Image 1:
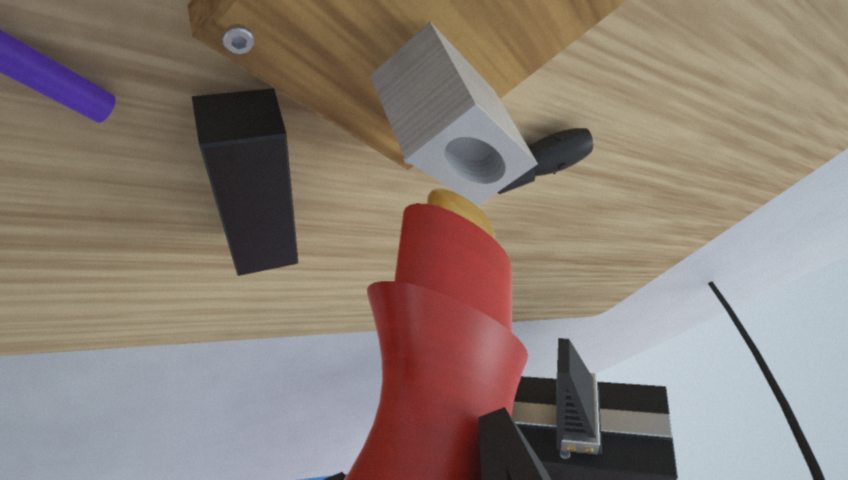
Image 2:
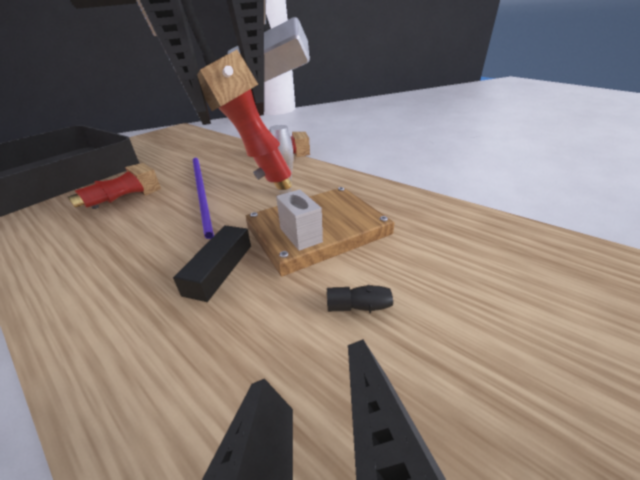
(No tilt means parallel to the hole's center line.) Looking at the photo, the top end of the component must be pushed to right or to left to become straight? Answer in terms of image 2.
right
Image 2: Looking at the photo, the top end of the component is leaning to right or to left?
left
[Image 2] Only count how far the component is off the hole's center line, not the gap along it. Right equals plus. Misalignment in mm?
-7.4 mm
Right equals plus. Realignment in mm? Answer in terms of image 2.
7.4 mm
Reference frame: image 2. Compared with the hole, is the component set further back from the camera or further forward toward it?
Further back
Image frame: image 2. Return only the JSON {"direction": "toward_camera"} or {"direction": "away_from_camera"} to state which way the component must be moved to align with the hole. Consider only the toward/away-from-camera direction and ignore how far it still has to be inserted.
{"direction": "toward_camera"}
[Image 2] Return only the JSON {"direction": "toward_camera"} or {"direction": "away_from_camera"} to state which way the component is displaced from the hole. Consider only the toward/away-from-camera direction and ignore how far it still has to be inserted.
{"direction": "away_from_camera"}
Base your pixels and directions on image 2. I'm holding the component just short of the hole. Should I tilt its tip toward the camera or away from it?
Away from the camera.
